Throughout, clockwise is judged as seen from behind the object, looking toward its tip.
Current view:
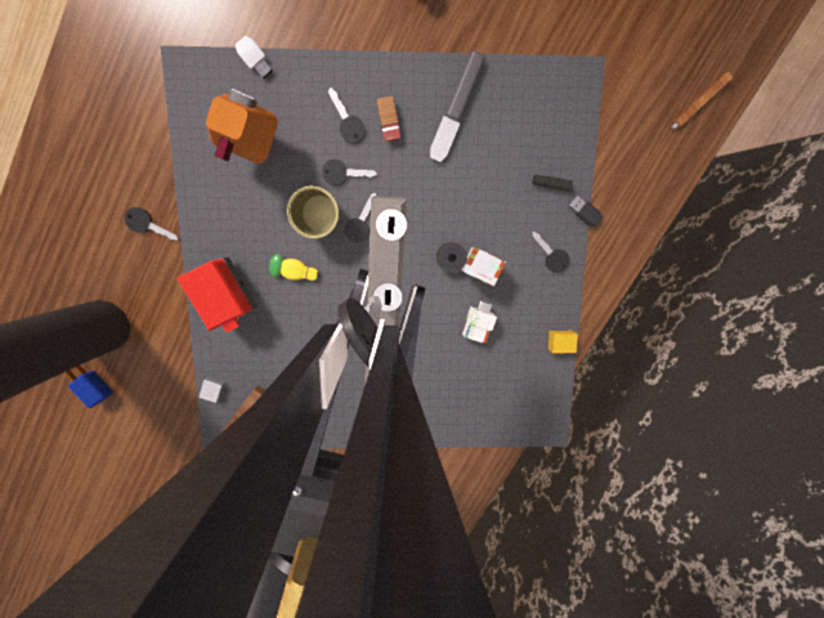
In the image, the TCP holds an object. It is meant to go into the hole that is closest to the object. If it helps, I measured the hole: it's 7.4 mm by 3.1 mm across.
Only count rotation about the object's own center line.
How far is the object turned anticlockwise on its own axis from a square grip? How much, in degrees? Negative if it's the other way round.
+32
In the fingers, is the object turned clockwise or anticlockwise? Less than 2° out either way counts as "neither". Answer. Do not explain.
anticlockwise
